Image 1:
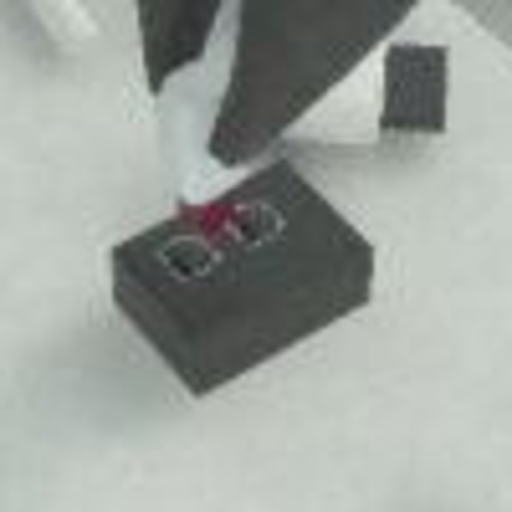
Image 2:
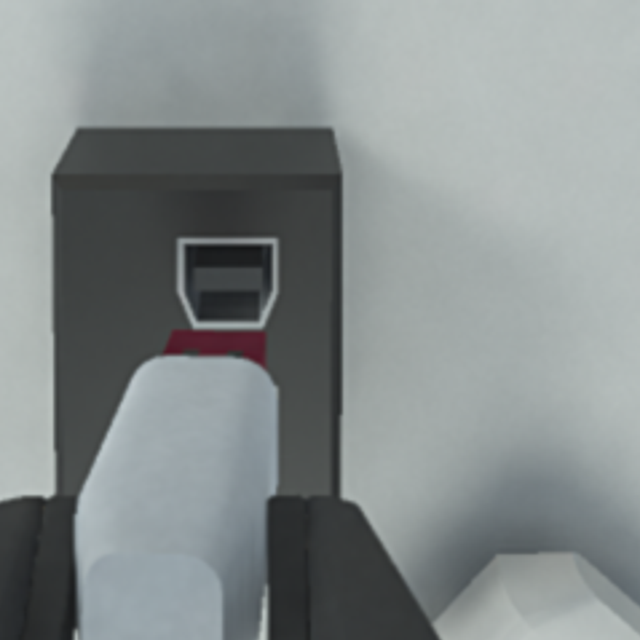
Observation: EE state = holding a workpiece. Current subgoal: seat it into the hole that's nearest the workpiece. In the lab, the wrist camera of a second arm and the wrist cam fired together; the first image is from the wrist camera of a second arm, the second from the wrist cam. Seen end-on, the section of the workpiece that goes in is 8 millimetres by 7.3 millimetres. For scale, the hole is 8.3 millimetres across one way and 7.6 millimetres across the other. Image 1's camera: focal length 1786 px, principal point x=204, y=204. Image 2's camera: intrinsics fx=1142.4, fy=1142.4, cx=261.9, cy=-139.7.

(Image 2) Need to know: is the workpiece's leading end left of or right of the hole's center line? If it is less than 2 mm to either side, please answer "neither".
neither
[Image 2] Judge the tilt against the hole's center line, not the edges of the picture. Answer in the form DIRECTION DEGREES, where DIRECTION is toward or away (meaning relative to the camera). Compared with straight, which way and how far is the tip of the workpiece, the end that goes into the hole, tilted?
away 6
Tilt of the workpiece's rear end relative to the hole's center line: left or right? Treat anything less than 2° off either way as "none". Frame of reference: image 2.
left
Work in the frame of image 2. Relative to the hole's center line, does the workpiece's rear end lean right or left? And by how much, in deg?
left, 4°
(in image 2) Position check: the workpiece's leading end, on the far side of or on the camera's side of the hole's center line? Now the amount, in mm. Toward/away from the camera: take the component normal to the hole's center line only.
far side, 3.9 mm
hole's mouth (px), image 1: x=189, y=257
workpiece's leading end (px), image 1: x=208, y=214
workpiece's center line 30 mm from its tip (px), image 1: x=196, y=105
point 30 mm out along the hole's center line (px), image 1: x=186, y=136
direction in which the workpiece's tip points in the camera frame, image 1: [0.06, 0.58, 0.81]
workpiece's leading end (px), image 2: x=219, y=372
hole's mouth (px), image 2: x=228, y=283
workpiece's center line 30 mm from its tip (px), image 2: x=166, y=575
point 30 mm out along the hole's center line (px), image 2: x=214, y=477
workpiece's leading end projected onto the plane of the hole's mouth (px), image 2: x=223, y=323
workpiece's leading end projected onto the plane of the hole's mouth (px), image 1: x=208, y=249
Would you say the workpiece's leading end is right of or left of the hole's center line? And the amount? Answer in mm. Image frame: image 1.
right, 3.5 mm
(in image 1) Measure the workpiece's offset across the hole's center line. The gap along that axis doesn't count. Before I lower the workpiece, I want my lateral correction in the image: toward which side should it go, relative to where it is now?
The left.
